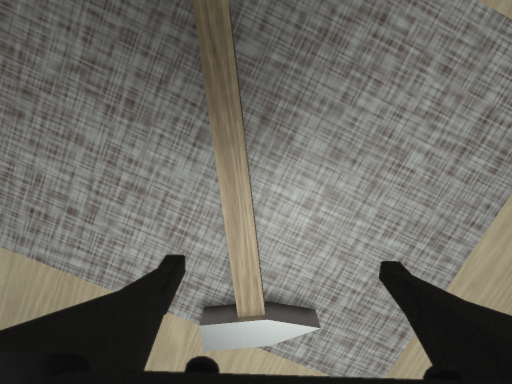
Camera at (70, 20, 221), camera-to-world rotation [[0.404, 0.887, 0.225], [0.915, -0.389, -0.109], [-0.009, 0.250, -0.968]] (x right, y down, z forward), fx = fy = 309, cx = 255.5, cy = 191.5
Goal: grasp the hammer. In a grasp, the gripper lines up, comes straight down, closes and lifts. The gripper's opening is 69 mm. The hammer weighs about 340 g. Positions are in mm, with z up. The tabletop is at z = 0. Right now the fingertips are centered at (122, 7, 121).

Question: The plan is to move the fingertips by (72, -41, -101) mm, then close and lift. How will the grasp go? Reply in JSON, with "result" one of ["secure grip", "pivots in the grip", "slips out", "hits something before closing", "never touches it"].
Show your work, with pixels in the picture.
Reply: Open fingertips: (211, 300) and (305, 303)
Their height above the table: 20 mm
Way in: clear.
Between the pads: nothing. They close 3 mm short of it.
Answer: {"result": "never touches it"}
